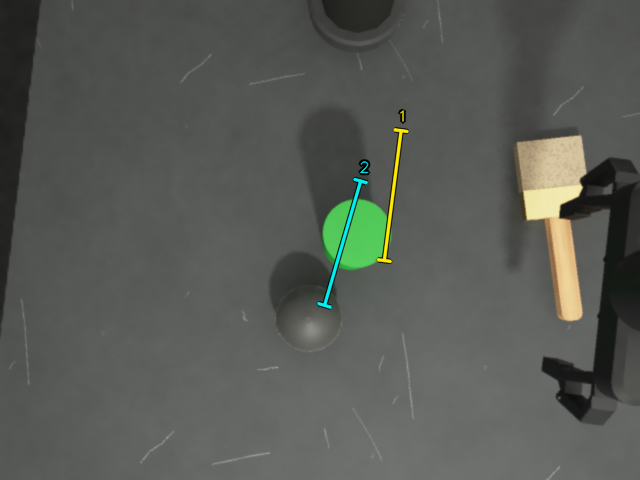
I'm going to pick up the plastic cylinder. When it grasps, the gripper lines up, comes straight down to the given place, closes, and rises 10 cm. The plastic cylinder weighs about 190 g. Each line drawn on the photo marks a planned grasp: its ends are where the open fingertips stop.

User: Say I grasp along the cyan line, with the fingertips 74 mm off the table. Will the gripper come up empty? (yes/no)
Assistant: no
